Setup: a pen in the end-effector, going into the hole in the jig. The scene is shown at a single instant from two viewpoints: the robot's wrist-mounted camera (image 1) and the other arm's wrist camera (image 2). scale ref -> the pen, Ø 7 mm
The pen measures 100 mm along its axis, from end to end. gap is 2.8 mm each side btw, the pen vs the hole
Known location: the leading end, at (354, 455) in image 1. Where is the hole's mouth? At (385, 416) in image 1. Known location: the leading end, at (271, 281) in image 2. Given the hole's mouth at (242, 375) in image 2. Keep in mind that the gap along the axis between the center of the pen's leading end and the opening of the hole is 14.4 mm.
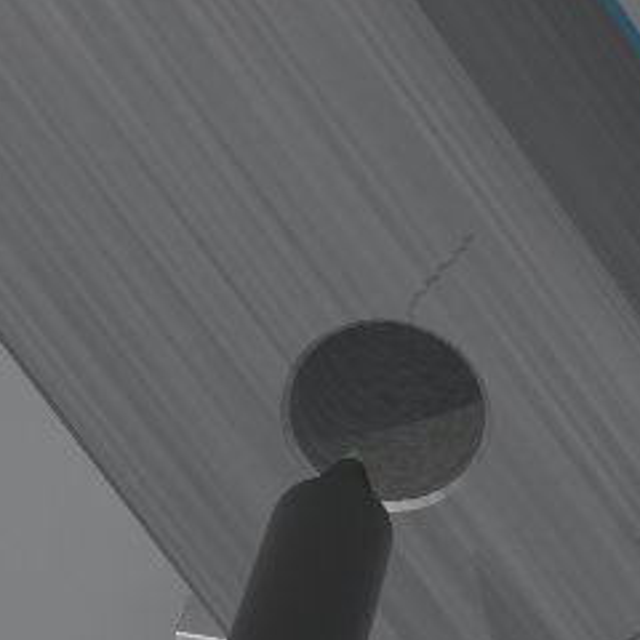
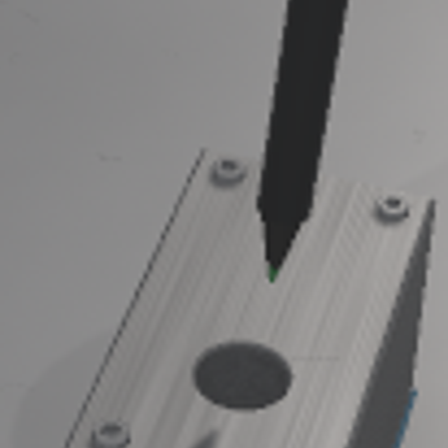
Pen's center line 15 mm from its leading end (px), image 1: (324, 555)
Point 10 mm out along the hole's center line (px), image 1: (365, 488)
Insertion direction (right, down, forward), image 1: [0.09, -0.35, 0.93]
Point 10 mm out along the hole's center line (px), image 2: (245, 320)
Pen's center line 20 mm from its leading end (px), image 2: (292, 157)
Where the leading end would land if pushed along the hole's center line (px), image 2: (266, 361)
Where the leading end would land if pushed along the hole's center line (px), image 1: (384, 353)
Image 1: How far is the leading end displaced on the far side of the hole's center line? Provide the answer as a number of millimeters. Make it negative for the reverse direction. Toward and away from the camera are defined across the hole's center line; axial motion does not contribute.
-4.2
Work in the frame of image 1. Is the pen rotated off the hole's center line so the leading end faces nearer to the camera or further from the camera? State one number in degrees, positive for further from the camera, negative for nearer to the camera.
5.3
